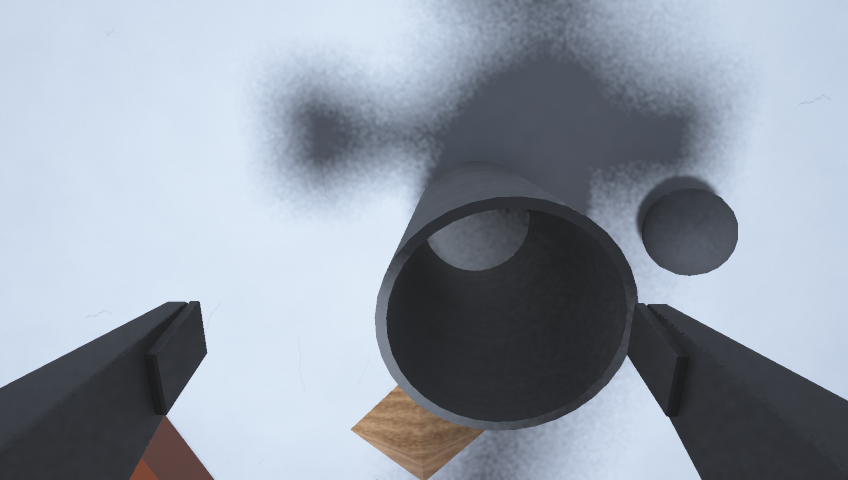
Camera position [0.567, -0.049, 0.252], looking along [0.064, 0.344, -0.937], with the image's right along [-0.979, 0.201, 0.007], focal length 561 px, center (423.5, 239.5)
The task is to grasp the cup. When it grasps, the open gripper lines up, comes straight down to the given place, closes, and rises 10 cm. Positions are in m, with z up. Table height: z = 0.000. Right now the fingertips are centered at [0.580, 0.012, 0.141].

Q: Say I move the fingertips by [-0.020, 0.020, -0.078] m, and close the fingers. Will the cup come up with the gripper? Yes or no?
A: Yes

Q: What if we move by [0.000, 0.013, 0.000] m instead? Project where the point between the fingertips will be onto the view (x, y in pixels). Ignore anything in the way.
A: [428, 374]

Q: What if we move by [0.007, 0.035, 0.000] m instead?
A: [420, 455]
